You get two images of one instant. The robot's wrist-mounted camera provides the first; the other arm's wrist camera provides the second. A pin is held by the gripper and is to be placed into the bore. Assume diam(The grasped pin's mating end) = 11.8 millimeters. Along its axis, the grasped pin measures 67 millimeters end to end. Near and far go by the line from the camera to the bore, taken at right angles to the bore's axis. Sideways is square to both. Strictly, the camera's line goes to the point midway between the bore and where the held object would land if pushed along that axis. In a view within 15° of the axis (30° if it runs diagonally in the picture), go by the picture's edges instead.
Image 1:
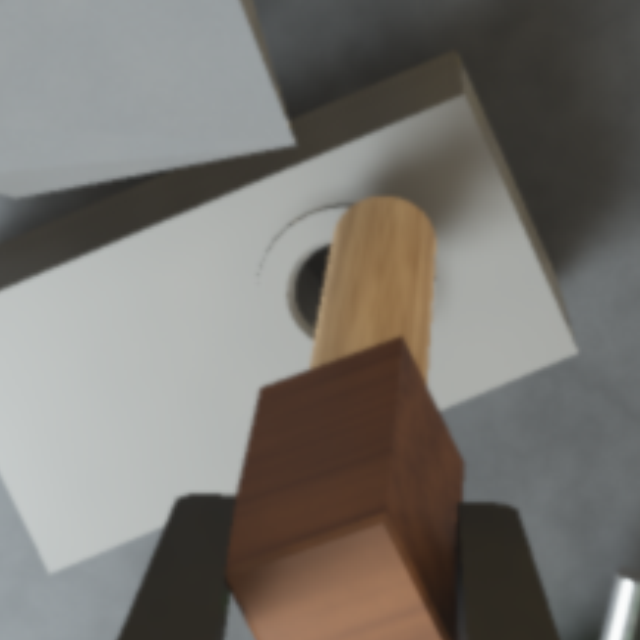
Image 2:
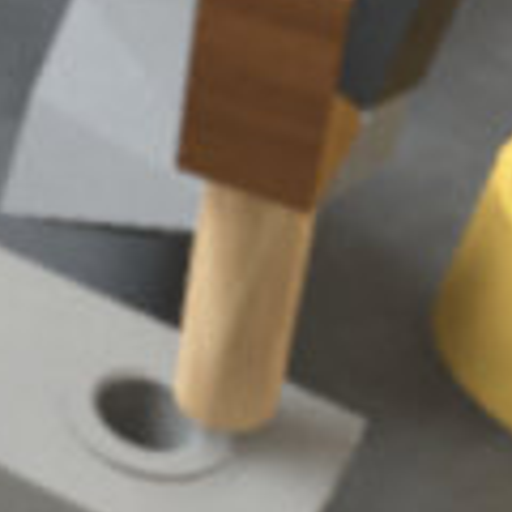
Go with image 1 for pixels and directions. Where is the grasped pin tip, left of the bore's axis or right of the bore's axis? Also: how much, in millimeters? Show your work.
Tip at (385, 237), bore at (346, 293)
Gap along the axis ≈ 1.9 mm
Pushed straight in, it lands at (385, 232)
Its miss has a component of 37.3 px right
Scale that way ≈ 8.68 px/mm
Offset = 37.3 / 8.68 = 4.3 mm
Answer: right, 4.3 mm

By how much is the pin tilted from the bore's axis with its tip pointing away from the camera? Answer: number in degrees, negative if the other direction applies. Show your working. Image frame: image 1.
Tip at (385, 237)
50 mm back along its center line: (354, 494)
If it were straight, that would be at (386, 412)
The difference has a component of 86.3 px away from the camera
At about 10.74 px/mm, that's 86.3 / 10.74 = 8.0 mm
Its tail end leans asin(8.0 / 50) = 9° that way, so its tip points toward the camera
Answer: -9

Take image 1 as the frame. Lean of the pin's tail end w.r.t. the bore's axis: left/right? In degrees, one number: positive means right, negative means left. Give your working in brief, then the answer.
Tip at (385, 237)
50 mm back along its center line: (354, 494)
If it were straight, that would be at (386, 412)
The difference has a component of 29.8 px left
At about 11.35 px/mm, that's 29.8 / 11.35 = 2.6 mm
Its tail end leans asin(2.6 / 50) = 3° that way, so its tip points right
Answer: -3

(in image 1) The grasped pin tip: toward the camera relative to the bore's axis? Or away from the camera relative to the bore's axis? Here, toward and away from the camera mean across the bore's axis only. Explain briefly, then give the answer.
Image 1: tip at (385, 237), bore at (346, 293)
Image 2: tip at (225, 400), bore at (149, 409)
Let g be the gap along the axis, d the offset away from image 1's camera, and s the offset to the right in image 1
s ≈ 4.3 mm
In image 1 it looks -6.4 mm out along the axis: 0.33 g + 0.94 d - 0.03 s = -6.4
In image 2 it looks 3.9 mm out along the axis: 0.74 g - 0.56 d - 0.38 s = 3.9
Solving: g = 1.9 mm, d = -7.3 mm
Answer: toward
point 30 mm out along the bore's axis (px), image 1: (340, 394)
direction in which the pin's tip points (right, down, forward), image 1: [0.04, -0.29, 0.96]
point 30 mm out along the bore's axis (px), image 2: (218, 214)
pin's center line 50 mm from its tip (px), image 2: (281, 66)
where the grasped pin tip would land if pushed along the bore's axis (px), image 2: (220, 412)

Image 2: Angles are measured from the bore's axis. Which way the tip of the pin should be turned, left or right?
It should be turned to the left.
